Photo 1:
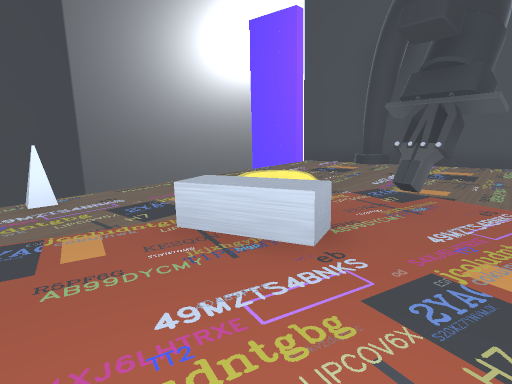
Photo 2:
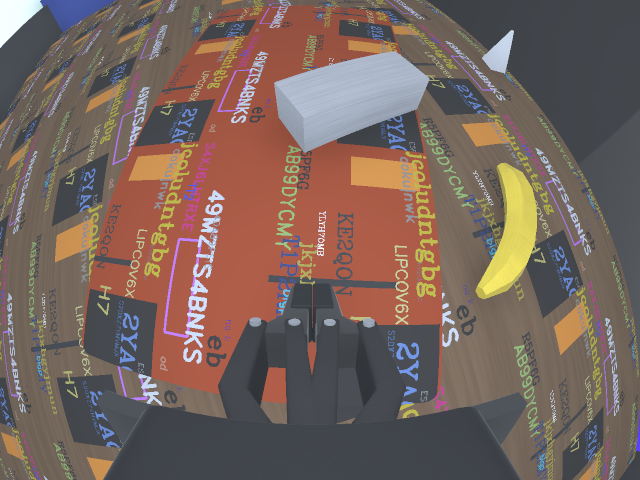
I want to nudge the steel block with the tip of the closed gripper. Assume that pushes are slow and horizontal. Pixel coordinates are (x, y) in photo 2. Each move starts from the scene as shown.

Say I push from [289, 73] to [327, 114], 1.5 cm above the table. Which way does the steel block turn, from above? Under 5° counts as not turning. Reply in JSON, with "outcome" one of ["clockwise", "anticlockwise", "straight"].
{"outcome": "anticlockwise"}

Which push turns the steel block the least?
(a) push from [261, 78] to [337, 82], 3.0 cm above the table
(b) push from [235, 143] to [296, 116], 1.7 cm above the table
(b)

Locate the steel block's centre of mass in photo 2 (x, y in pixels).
[354, 94]
